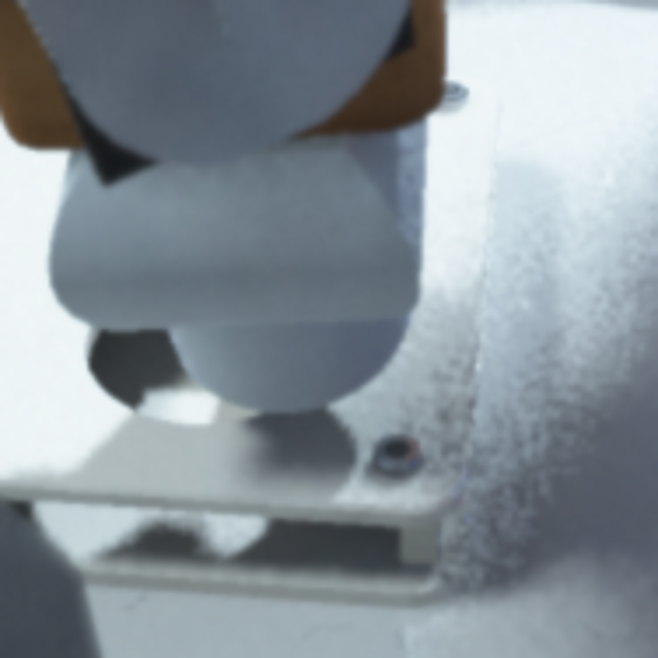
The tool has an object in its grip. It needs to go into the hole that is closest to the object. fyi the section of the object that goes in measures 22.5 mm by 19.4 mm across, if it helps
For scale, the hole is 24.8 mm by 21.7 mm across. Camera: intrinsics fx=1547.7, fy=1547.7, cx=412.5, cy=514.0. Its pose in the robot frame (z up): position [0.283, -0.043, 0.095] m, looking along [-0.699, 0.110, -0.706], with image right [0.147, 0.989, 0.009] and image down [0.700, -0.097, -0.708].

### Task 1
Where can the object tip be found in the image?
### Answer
[294, 321]
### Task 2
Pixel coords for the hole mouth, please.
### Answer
[211, 339]
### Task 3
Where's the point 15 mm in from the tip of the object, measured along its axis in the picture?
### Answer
[258, 189]
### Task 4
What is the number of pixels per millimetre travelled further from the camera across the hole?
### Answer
7.2
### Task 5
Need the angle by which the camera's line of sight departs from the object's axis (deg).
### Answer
41 degrees
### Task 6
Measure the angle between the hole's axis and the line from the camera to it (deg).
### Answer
52 degrees
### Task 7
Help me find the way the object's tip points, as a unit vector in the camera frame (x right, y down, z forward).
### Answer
[0.11, 0.54, 0.84]
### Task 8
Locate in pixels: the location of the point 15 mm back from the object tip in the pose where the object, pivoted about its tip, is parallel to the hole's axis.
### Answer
[284, 160]
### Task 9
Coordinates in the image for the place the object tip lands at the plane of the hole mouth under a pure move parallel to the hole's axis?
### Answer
[297, 380]
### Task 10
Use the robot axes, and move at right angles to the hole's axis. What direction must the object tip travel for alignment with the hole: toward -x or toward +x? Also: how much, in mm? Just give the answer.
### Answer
-x, 6.4 mm
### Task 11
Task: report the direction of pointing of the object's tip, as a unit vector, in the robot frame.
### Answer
[-0.19, 0.15, -0.97]
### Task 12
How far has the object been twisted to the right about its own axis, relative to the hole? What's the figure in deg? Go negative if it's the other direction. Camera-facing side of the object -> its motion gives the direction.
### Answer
2
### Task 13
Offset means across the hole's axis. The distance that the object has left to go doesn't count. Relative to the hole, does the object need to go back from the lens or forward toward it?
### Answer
Back from the lens, 6.3 mm.
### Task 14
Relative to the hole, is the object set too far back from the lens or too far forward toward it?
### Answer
Too far forward toward the lens, 6.3 mm.
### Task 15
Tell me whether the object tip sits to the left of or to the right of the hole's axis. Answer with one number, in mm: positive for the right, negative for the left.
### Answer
7.0
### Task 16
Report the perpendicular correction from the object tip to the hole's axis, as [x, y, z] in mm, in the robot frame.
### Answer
[-6.4, -6.9, 0.0]
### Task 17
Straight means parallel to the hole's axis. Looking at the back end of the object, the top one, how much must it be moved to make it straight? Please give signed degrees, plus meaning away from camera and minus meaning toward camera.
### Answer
+12°
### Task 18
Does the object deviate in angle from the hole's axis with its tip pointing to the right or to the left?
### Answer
right
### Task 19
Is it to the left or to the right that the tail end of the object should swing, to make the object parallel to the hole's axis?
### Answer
right
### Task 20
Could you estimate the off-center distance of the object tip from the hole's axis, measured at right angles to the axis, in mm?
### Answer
9.4 mm
